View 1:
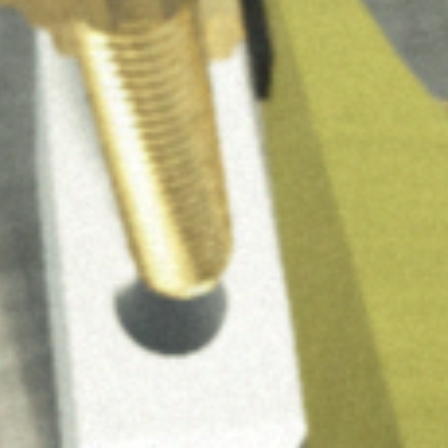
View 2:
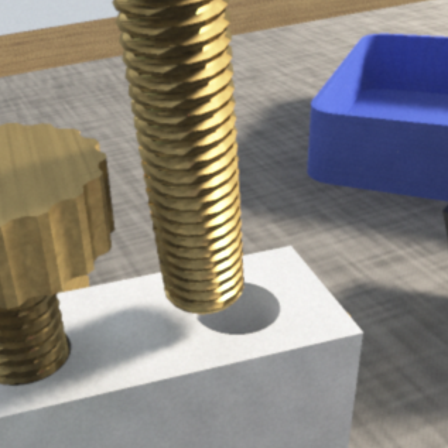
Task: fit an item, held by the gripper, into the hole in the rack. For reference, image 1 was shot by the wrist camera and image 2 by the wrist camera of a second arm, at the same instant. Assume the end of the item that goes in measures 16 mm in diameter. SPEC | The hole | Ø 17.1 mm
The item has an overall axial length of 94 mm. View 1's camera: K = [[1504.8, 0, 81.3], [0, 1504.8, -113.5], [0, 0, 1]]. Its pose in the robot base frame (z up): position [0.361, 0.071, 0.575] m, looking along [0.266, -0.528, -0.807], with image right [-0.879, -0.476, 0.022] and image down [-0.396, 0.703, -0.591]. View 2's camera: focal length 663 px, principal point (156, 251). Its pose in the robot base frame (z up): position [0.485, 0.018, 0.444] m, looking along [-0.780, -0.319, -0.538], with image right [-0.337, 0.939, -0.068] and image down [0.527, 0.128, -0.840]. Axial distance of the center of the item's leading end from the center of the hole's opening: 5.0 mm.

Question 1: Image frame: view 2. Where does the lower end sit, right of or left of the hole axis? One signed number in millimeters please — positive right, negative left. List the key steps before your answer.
Lower end at (204, 285), hole at (236, 306)
Gap along the axis ≈ 5.0 mm
Pushed straight in, it lands at (204, 306)
Its miss has a component of 31.4 px left
Scale that way ≈ 5.11 px/mm
Offset = 31.4 / 5.11 = 6.1 mm
Answer: -6.1
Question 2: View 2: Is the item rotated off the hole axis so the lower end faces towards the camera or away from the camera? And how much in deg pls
away, 11°
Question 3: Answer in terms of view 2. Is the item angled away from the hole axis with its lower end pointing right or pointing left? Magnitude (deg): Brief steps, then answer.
Lower end at (204, 285)
50 mm back along its center line: (176, 42)
If it were straight, that would be at (194, 19)
The difference has a component of 16.5 px left
At about 6.8 px/mm, that's 16.5 / 6.8 = 2.4 mm
Its rear end leans asin(2.4 / 50) = 3° that way, so its lower end points right
Answer: right, 3°
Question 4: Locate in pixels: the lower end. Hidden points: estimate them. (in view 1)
(182, 247)
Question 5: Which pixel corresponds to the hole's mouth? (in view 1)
(170, 300)
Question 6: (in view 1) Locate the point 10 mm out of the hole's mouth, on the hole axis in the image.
(175, 273)
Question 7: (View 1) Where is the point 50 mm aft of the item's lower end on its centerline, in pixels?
(142, 49)
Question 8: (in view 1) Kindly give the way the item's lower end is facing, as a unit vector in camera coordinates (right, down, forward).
[0.15, 0.65, 0.74]
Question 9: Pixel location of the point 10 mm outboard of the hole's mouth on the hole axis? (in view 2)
(236, 264)
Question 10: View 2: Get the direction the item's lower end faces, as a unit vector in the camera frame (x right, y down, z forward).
[0.13, 0.72, 0.68]
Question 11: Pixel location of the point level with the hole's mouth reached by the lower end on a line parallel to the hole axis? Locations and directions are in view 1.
(179, 261)
